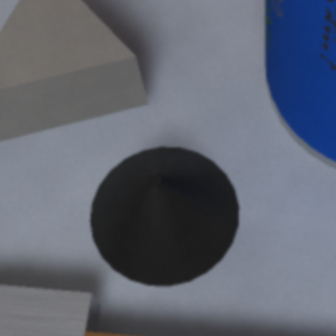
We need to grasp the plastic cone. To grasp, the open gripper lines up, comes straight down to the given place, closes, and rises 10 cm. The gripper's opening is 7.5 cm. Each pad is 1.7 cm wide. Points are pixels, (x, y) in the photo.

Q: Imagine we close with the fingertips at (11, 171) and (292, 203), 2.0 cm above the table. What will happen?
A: It slips out of the fingers as they lift.
